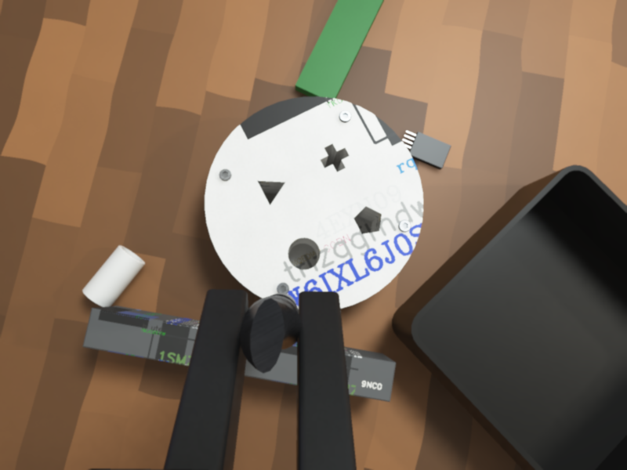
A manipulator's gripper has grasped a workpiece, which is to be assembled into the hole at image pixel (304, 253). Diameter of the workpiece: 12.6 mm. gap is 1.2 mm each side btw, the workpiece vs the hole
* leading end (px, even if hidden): x=281, y=308
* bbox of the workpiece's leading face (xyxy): [268, 296, 293, 321]
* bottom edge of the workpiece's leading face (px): x=281, y=321
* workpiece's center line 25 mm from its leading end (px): x=279, y=311
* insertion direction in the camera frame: [-0.03, 0.12, 0.99]
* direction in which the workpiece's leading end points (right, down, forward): [-0.03, 0.11, 0.99]

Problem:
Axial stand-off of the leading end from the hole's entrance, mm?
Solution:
Can't tell exactly from nearly end-on: about 12 to 34 mm. A look from the side would help.
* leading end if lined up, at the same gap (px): x=305, y=248
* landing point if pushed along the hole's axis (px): x=282, y=306

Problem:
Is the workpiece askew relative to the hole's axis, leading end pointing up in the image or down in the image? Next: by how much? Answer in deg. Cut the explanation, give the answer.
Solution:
0°

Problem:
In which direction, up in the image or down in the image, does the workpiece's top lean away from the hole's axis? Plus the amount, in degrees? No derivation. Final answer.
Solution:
0°

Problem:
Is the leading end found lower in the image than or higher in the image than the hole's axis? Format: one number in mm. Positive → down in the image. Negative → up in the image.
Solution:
24.2

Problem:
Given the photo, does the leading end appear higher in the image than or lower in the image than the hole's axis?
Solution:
lower

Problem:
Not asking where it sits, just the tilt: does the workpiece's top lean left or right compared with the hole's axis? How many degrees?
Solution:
0°

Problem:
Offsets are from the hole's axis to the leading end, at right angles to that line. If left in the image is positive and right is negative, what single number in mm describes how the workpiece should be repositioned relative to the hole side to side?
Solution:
-9.8 mm
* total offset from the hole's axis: 26.1 mm
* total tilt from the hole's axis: 0°
